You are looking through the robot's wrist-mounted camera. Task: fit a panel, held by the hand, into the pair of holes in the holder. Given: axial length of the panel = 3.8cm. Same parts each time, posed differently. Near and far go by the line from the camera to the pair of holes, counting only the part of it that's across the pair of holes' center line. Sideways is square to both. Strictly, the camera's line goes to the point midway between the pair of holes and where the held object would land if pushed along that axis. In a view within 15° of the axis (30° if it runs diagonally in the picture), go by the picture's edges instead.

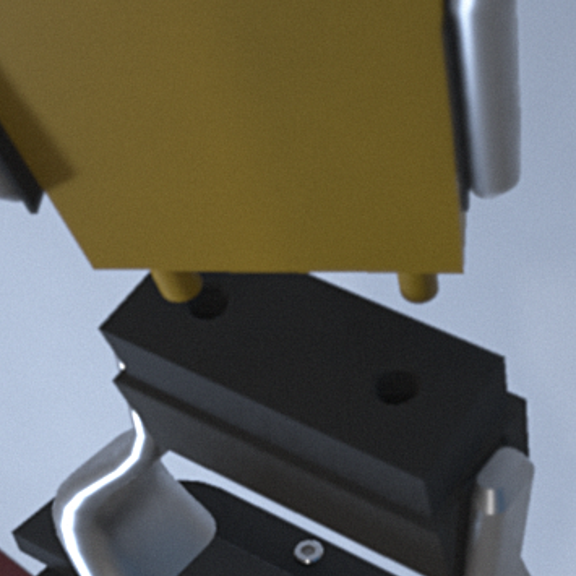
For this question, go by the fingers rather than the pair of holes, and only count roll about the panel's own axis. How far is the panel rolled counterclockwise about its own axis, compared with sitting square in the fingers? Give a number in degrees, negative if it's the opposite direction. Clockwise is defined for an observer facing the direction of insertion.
0

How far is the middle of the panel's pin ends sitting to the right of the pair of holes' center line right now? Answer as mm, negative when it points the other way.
2.2

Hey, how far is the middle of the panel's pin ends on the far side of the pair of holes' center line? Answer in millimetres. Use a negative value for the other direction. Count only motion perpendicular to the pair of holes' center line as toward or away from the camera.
1.9

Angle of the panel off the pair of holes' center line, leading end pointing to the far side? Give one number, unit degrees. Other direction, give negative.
3

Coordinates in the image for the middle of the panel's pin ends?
(301, 290)

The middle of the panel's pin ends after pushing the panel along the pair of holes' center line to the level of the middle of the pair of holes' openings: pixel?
(313, 322)

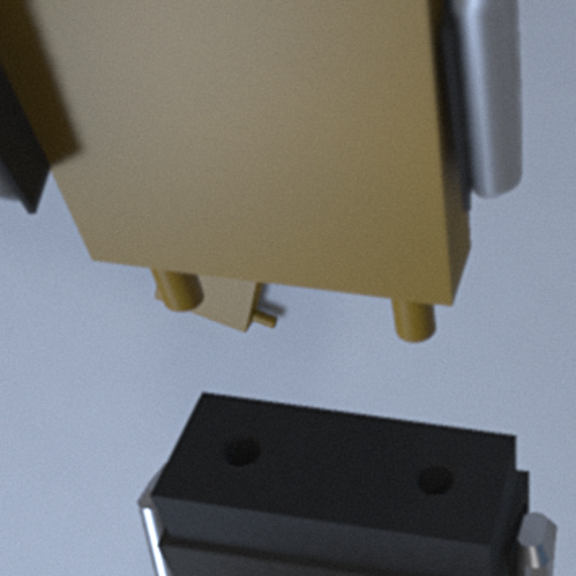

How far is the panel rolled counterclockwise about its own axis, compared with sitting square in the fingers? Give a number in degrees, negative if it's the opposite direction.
-9

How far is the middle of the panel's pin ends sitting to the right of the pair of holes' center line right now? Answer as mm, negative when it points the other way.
0.0

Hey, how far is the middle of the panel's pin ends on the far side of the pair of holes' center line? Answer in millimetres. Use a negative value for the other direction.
0.1

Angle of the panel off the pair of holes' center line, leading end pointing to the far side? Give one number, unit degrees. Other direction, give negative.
0

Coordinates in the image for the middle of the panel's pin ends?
(300, 317)

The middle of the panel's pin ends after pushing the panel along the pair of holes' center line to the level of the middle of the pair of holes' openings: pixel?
(337, 464)

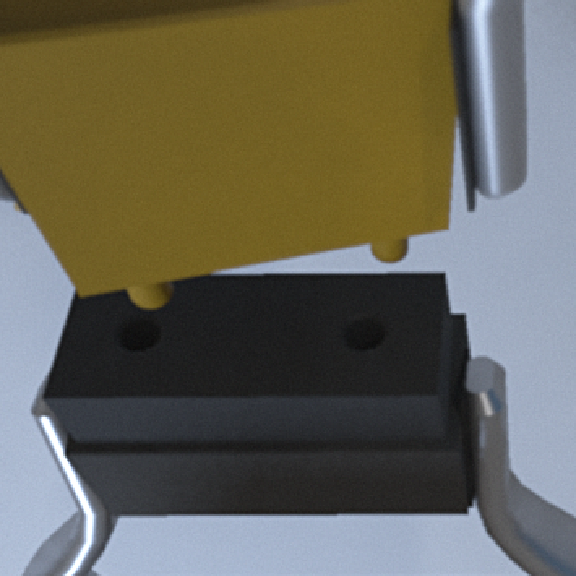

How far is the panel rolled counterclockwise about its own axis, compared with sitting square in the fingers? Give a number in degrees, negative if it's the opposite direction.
17

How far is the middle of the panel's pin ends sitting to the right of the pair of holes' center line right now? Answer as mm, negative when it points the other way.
4.6

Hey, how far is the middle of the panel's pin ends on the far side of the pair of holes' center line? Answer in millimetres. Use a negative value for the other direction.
1.3

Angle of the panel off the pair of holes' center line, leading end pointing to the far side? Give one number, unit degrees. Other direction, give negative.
12

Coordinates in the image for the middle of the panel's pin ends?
(274, 271)

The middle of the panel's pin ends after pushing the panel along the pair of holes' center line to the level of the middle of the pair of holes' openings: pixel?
(288, 310)

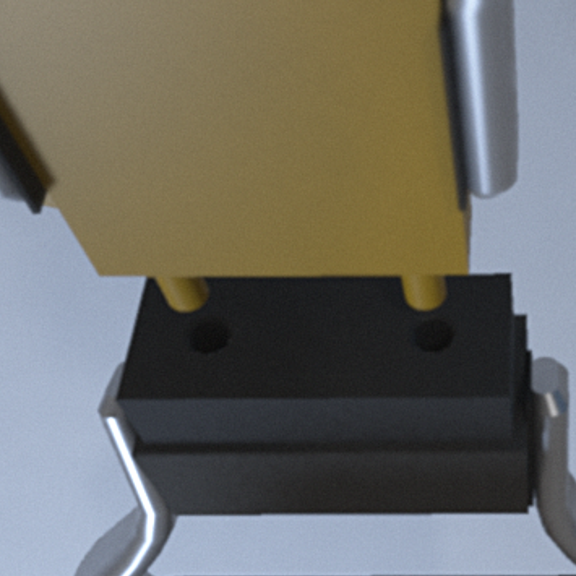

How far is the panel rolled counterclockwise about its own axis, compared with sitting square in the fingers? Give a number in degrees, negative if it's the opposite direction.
0

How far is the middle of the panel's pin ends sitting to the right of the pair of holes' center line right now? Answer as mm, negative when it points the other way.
0.0

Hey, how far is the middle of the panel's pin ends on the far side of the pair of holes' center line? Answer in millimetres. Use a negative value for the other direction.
0.0

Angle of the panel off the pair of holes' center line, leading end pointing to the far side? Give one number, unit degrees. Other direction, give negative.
0

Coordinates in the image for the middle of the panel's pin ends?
(308, 298)

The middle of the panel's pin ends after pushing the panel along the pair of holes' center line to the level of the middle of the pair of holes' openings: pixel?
(320, 334)

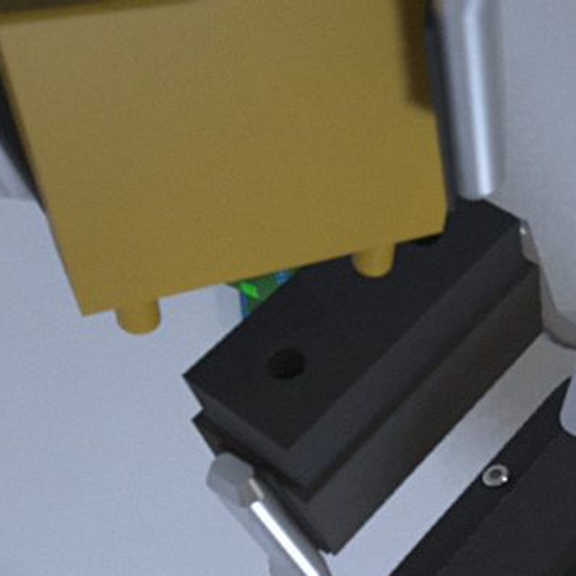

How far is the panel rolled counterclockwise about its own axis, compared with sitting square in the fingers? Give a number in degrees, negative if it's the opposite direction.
28

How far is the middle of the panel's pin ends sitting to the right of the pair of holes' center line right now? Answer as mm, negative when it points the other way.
-9.8

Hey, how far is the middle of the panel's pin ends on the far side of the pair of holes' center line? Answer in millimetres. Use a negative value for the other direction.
-6.6

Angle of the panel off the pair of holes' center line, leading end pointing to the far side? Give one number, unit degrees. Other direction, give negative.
6

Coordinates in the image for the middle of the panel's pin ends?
(261, 291)

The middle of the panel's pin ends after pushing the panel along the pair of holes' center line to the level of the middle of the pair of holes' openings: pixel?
(292, 362)
